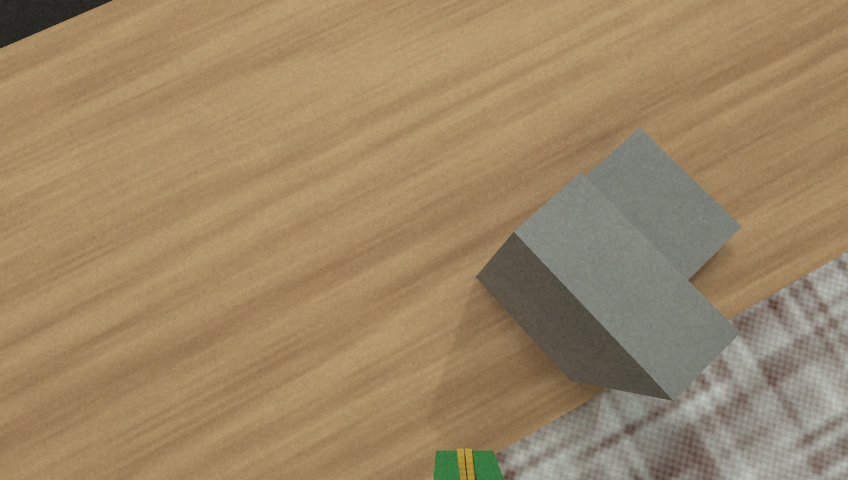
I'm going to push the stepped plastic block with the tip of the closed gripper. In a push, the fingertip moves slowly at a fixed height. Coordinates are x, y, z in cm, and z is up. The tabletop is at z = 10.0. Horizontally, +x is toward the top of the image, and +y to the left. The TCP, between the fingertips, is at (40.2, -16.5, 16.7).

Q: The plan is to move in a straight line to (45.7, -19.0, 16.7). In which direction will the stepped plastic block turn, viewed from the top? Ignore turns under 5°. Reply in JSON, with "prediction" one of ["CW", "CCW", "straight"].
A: {"prediction": "CW"}

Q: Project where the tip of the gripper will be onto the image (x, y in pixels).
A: (573, 202)

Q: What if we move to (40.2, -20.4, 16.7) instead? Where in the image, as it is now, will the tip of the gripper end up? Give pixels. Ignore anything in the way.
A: (656, 464)
